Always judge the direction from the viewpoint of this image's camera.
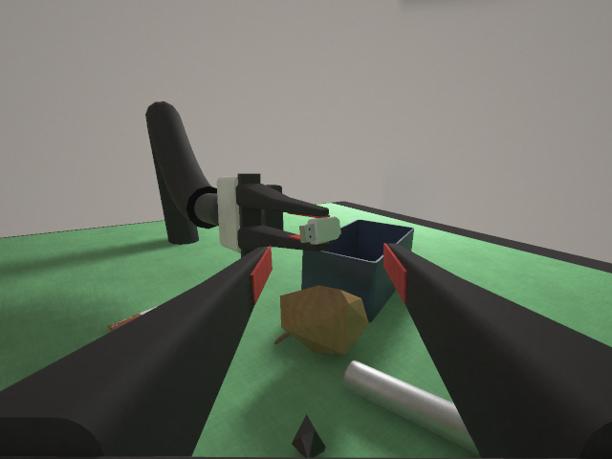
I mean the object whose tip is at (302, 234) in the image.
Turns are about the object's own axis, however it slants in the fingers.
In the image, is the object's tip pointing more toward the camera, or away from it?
toward
